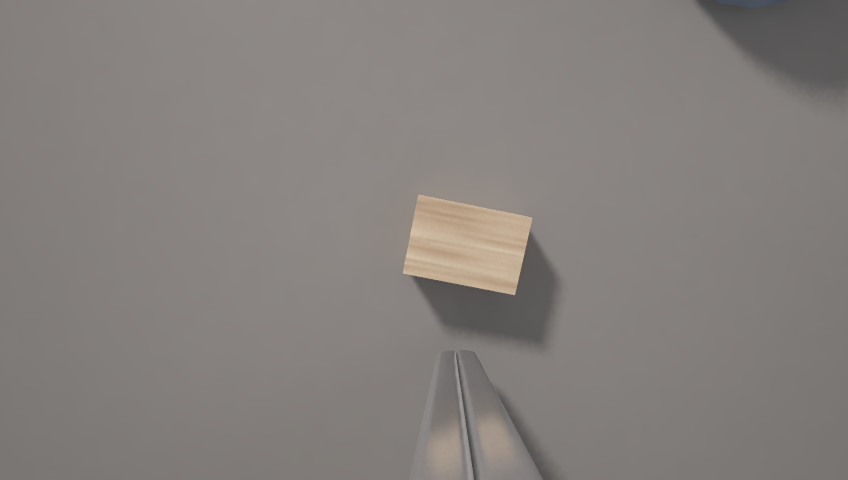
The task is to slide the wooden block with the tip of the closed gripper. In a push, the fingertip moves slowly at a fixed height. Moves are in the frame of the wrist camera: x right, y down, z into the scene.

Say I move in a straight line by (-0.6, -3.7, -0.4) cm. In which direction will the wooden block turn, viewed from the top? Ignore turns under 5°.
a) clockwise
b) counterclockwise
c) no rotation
a
